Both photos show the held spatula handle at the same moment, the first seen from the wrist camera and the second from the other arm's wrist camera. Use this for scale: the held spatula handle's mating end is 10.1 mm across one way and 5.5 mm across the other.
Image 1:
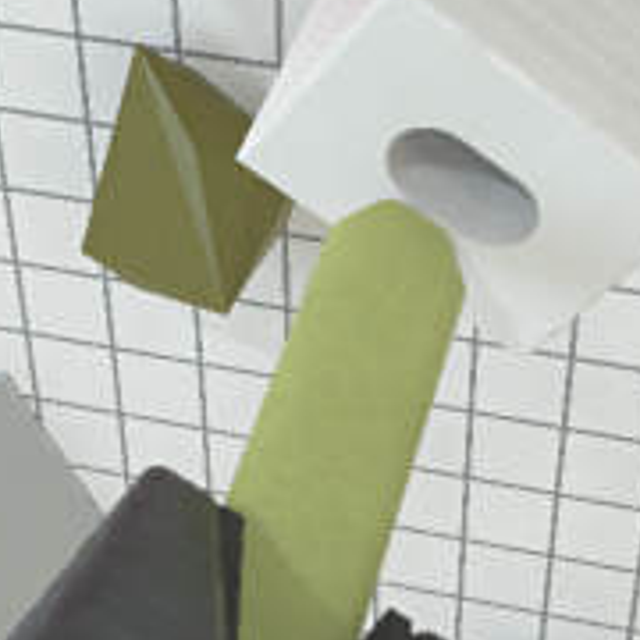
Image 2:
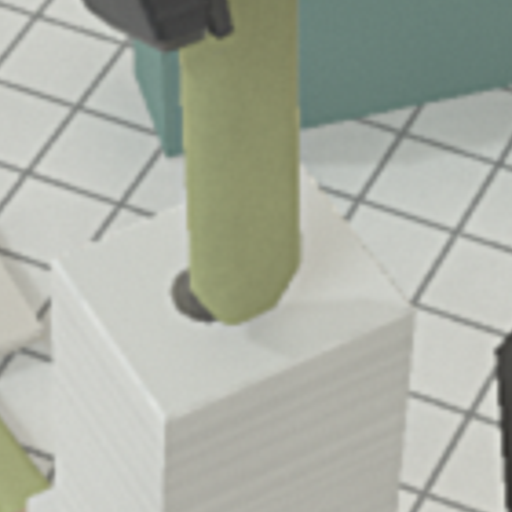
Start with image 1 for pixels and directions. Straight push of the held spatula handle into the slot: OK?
No. Swing the held spatula handle's rear end 2 degrees left and 6 degrees away from the camera, pivoting on its leading end. Turn it 2 degrees clockwise, as seen from its rear end. Shift the held spatula handle 2.2 mm right and 3.5 mm towards the camera. Then slide it straight in.
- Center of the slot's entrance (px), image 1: [462, 188]
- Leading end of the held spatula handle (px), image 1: [408, 230]
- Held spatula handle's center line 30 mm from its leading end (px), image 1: [296, 553]
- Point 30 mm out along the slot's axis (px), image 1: [323, 531]
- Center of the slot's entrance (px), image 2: [232, 282]
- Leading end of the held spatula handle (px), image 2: [246, 304]
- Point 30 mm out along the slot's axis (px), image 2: [240, 41]
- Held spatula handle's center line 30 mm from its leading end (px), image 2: [238, 36]
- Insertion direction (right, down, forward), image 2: [-0.04, 0.72, 0.70]
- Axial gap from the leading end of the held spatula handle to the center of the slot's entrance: 1.9 mm
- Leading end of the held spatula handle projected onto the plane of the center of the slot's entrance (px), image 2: [246, 319]
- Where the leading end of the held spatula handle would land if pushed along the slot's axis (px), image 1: [416, 211]
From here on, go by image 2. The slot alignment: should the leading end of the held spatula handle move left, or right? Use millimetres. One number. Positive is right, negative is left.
-1.3
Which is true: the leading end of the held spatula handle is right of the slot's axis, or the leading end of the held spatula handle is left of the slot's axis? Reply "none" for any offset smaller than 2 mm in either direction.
none
